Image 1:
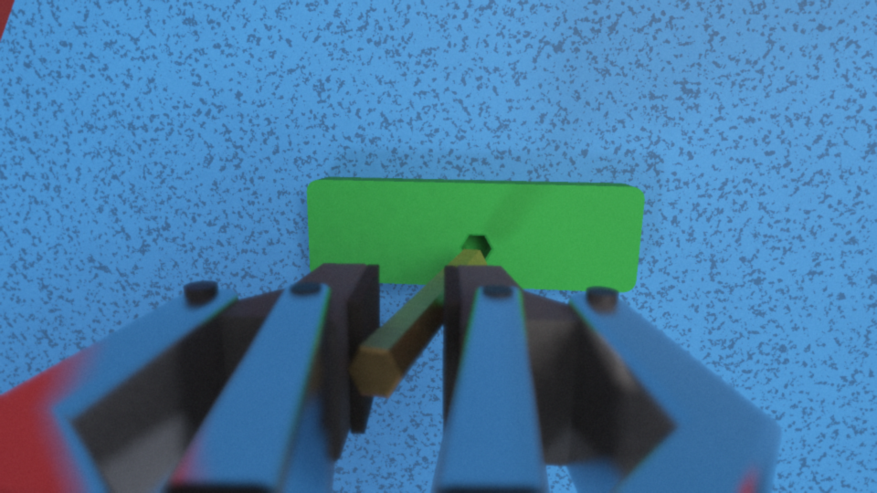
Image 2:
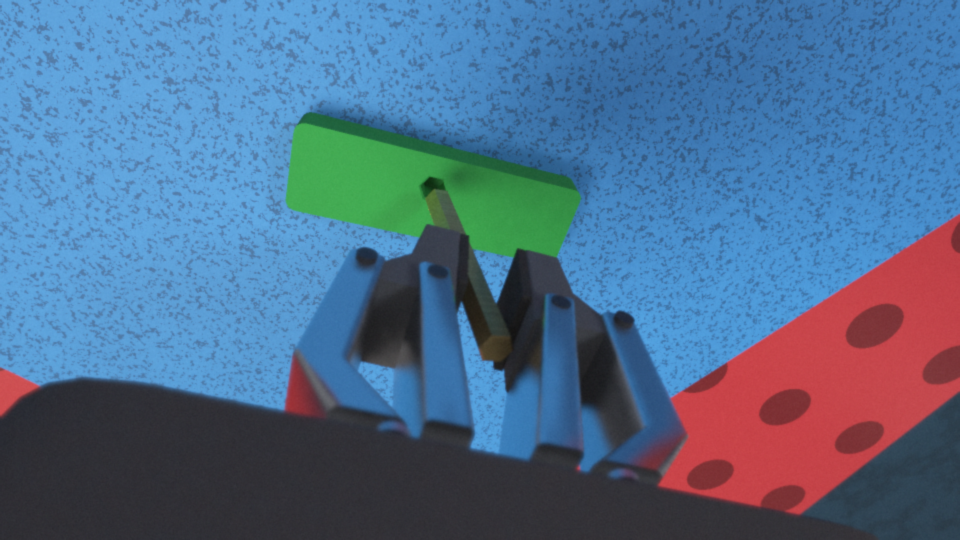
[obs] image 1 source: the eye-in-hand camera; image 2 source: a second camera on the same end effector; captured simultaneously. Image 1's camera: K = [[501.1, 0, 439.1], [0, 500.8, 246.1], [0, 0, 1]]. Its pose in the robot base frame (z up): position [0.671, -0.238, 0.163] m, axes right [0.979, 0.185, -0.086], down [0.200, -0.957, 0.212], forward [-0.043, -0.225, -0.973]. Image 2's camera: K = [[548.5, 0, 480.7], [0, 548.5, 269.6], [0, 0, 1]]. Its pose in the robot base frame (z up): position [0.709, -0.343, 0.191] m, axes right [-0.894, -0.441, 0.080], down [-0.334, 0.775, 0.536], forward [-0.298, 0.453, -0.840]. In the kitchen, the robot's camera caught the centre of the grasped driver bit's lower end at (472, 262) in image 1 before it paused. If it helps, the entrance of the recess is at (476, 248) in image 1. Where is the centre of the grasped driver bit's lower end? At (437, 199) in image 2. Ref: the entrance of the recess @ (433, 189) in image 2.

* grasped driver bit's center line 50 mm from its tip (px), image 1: (420, 320)
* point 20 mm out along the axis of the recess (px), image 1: (475, 264)
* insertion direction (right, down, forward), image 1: [0.09, -0.21, 0.97]
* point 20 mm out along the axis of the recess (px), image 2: (433, 214)
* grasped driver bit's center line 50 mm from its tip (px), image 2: (472, 289)
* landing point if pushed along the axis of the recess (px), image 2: (437, 186)
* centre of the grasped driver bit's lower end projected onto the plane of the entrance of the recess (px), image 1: (472, 253)
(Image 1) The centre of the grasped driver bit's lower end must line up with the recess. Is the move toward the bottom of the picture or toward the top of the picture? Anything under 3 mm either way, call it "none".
none
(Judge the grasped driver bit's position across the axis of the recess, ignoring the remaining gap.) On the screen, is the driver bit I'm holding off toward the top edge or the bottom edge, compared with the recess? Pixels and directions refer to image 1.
bottom
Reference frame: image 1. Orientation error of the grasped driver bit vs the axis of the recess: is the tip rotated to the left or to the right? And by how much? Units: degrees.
right, 10.2°
